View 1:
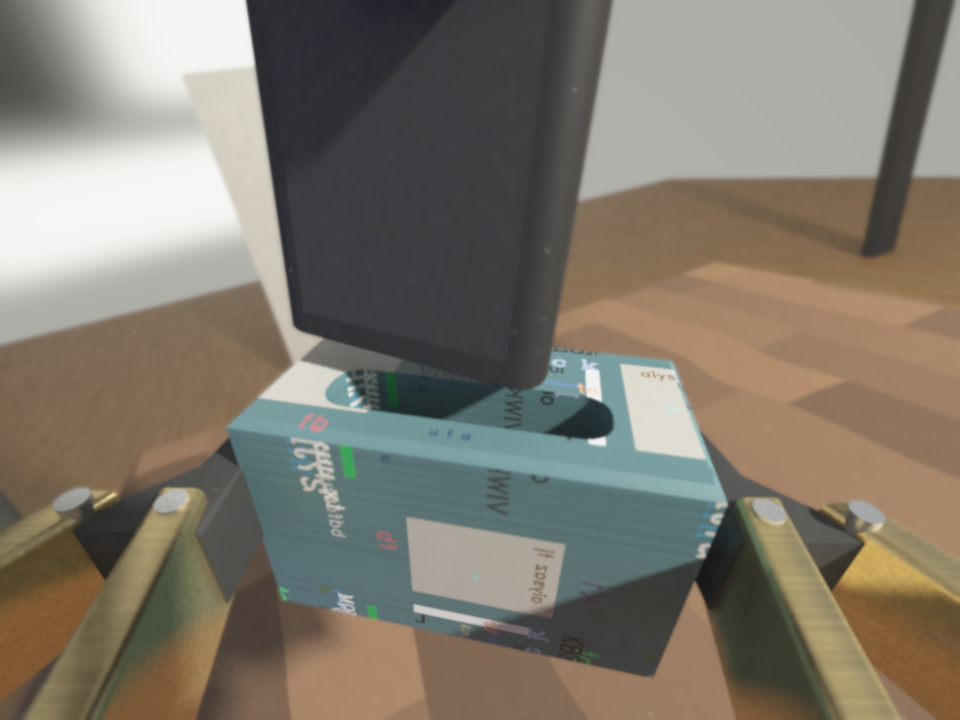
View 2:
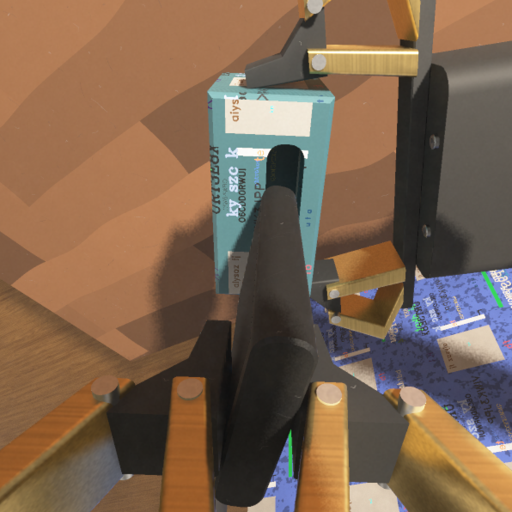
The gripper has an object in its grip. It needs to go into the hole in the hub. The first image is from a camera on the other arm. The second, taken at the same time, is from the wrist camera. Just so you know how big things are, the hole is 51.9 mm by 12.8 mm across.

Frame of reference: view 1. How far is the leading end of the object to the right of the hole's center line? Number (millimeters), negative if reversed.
-9.2
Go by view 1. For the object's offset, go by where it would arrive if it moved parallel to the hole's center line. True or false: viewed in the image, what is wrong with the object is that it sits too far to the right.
False
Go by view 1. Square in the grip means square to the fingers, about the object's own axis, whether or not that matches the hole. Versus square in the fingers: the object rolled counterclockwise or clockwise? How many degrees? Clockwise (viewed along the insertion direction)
11° clockwise
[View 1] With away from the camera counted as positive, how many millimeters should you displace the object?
-8.3 mm
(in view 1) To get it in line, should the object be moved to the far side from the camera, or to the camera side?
To the camera side, 8.3 mm.
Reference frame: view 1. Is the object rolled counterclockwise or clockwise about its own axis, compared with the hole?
clockwise
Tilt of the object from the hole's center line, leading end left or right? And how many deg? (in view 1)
3° left
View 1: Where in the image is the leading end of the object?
(413, 347)
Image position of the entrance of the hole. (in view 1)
(465, 400)
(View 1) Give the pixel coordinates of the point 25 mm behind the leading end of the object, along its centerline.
(413, 208)
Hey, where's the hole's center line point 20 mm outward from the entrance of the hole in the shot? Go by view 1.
(466, 296)
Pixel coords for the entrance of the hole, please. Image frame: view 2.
(281, 216)
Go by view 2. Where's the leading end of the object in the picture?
(265, 251)
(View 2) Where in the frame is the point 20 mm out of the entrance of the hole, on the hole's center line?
(283, 243)
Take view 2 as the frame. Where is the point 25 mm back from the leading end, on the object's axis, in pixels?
(264, 289)
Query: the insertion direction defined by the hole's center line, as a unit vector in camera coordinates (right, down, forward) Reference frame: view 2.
[0.00, -0.54, 0.84]
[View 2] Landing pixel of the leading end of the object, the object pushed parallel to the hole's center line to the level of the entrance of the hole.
(265, 242)
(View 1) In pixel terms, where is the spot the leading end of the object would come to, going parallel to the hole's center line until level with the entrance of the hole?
(415, 377)
